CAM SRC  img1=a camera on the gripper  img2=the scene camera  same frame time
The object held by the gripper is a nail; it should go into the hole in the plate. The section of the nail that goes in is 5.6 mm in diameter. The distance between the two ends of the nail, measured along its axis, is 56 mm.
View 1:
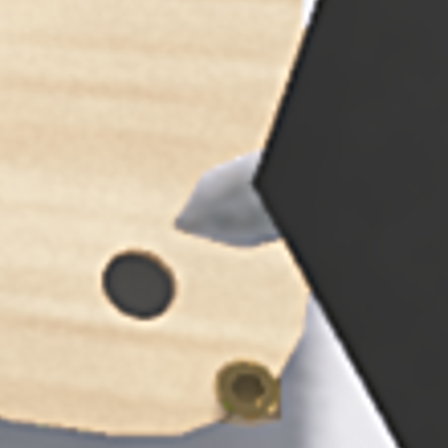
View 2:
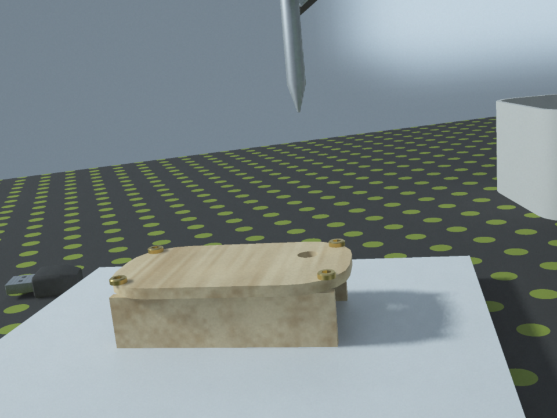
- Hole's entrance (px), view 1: [139, 284]
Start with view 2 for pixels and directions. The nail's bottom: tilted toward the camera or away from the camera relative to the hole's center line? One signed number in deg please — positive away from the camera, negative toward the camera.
-18
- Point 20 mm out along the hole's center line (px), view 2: [302, 191]
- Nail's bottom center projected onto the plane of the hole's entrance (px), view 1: [114, 293]
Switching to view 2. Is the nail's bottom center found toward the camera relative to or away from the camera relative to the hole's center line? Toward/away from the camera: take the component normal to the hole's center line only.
Toward
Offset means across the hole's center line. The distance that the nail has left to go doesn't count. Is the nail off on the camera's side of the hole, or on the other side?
the camera's side
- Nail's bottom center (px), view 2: [298, 112]
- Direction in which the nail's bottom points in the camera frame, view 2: [0.08, 0.99, -0.08]
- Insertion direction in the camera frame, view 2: [0.09, 0.97, 0.23]
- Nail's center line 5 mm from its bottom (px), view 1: [212, 214]
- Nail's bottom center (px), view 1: [178, 225]
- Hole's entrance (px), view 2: [307, 254]
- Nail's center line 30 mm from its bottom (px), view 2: [290, 12]
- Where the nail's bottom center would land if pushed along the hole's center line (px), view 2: [310, 256]
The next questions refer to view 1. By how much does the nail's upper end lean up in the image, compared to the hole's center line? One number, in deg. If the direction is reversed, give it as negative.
0
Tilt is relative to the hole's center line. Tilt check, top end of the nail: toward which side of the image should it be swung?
Left
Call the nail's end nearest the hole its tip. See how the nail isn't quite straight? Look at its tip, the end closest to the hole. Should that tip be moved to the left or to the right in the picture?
Right
